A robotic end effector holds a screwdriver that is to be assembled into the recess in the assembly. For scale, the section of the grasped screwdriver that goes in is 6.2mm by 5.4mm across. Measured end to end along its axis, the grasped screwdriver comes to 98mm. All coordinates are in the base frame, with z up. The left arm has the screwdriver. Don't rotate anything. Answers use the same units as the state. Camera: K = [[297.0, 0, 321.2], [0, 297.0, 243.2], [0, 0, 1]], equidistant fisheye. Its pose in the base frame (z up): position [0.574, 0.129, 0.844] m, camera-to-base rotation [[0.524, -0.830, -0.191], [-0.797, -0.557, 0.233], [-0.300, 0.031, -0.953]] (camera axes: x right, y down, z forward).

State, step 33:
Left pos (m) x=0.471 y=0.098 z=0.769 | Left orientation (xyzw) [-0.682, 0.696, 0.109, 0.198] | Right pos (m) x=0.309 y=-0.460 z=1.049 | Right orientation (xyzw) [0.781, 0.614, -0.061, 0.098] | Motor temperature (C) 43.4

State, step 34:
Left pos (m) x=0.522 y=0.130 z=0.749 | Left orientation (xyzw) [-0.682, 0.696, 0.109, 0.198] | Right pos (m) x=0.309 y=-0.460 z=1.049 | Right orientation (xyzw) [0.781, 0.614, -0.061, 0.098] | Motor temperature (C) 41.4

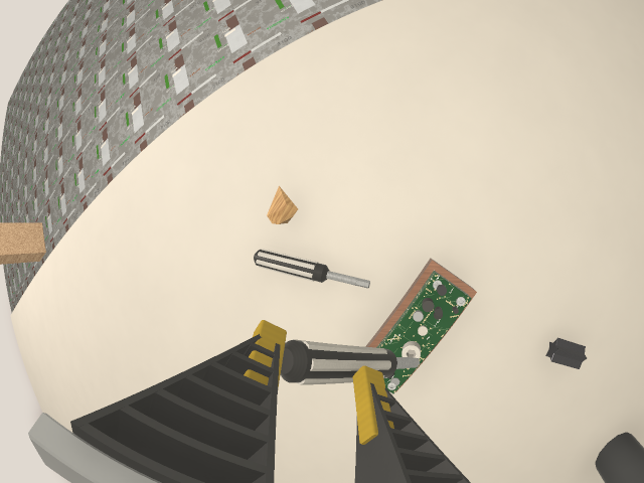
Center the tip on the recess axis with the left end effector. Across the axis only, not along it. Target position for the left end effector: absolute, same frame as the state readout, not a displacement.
x=0.517 y=0.130 z=0.749
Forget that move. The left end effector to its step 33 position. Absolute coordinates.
x=0.471 y=0.098 z=0.769
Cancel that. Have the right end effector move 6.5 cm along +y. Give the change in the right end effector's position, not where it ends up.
x=0.000 y=0.065 z=0.000
